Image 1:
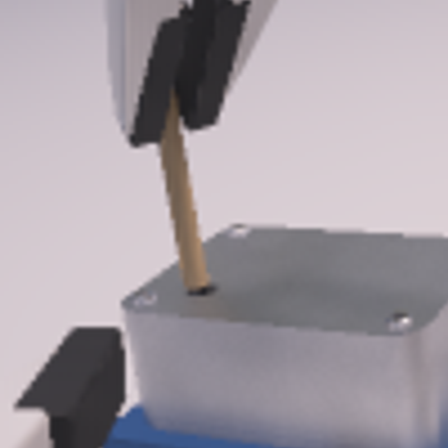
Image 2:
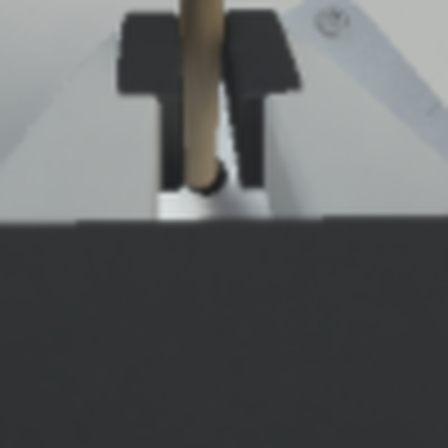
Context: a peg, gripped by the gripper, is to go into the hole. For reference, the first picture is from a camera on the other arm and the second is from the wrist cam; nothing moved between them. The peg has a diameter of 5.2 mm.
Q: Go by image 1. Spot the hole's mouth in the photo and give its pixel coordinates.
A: (202, 290)

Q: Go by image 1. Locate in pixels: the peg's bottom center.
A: (196, 284)

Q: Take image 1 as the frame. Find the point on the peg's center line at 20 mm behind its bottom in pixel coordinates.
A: (179, 192)

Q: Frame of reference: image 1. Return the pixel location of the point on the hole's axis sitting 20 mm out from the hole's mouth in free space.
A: (185, 199)

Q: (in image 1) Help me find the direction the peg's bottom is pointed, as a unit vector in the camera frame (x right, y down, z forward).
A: [0.13, 0.92, 0.37]

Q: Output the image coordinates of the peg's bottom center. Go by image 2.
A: (197, 170)

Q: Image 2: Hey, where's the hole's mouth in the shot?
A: (205, 174)

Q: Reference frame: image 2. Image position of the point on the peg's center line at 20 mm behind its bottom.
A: (199, 108)

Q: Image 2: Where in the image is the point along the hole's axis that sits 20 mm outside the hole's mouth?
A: (207, 113)

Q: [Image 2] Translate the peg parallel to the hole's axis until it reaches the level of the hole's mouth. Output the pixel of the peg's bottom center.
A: (197, 175)

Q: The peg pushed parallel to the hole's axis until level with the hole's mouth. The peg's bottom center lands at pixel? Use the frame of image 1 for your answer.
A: (197, 291)
